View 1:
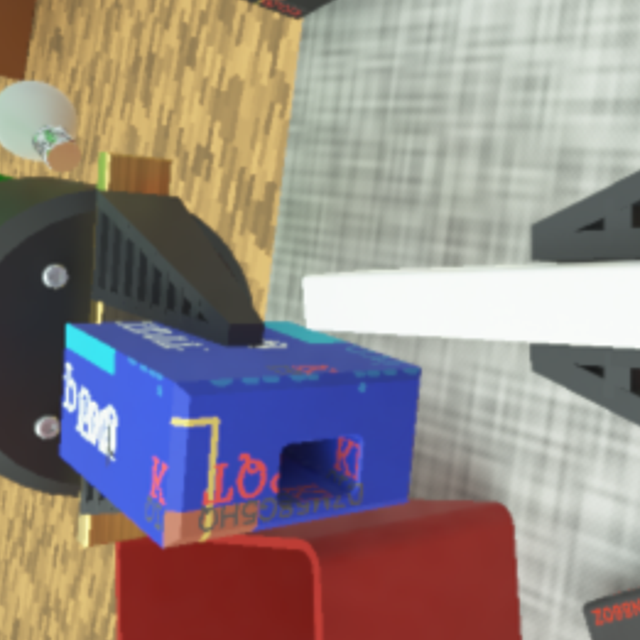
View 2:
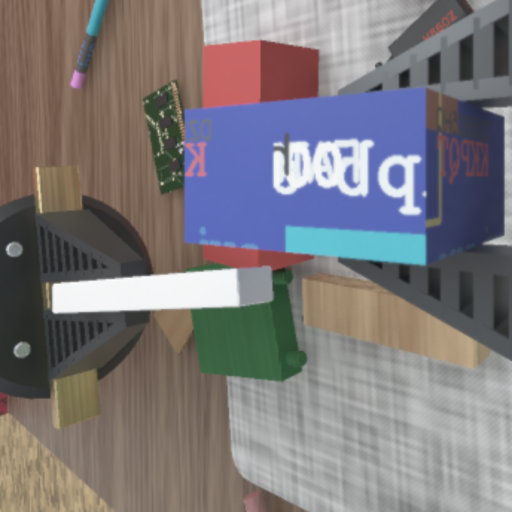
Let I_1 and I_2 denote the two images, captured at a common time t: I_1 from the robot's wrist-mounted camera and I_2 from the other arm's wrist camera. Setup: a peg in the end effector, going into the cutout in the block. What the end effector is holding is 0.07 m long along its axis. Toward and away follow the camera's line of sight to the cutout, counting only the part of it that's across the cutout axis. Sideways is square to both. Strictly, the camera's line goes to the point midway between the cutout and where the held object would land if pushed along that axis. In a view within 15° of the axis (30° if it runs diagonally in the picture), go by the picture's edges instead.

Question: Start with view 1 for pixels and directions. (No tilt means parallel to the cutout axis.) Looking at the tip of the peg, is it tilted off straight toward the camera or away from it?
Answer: Away
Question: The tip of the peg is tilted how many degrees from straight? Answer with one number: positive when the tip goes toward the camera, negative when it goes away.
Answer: -5°
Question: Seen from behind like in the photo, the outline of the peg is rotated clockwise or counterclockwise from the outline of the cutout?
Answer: counterclockwise
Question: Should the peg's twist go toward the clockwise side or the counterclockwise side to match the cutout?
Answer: clockwise
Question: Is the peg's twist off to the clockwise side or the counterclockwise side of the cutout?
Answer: counterclockwise
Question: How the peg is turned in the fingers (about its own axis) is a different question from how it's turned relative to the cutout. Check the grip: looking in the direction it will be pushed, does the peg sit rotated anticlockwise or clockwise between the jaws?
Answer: It sits rotated anticlockwise between the jaws.
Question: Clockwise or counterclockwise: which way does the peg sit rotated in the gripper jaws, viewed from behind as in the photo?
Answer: Counterclockwise
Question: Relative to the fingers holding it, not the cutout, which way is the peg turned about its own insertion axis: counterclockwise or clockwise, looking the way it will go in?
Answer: Counterclockwise
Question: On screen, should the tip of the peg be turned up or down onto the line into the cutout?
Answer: up
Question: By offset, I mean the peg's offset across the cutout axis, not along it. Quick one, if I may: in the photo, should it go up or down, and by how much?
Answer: Down, 26.7 mm
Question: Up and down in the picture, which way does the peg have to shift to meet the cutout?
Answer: Down
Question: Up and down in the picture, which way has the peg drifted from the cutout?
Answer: Up
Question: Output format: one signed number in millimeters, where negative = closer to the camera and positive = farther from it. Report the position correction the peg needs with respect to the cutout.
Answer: 11.2
